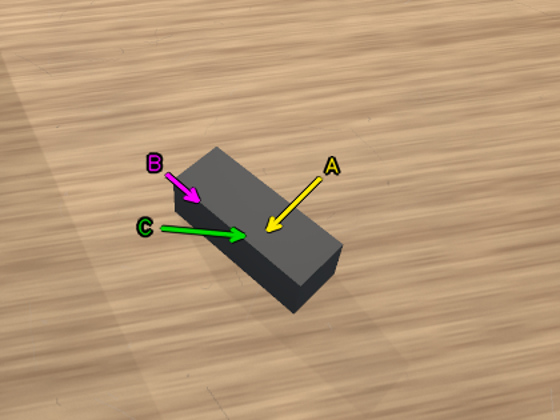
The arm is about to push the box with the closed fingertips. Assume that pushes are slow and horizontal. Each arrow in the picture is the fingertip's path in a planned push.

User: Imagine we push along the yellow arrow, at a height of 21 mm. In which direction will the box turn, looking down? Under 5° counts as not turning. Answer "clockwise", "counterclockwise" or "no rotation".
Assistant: clockwise
